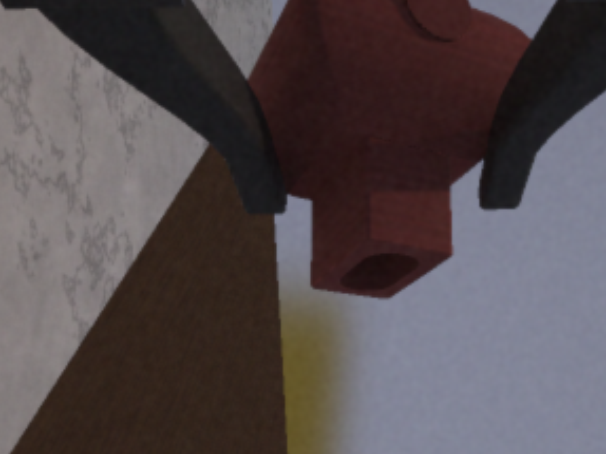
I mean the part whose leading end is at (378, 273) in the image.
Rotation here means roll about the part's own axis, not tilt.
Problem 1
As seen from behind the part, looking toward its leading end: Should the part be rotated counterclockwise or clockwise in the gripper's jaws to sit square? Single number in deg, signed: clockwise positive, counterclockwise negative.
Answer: 26
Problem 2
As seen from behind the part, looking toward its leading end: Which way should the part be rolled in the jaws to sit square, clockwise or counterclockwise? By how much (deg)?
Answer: Clockwise, 26°
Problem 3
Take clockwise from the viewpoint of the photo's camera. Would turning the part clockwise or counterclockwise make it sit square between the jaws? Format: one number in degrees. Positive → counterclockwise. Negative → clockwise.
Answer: 26
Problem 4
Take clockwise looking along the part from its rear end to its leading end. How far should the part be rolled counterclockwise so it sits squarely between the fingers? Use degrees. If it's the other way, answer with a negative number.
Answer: -26
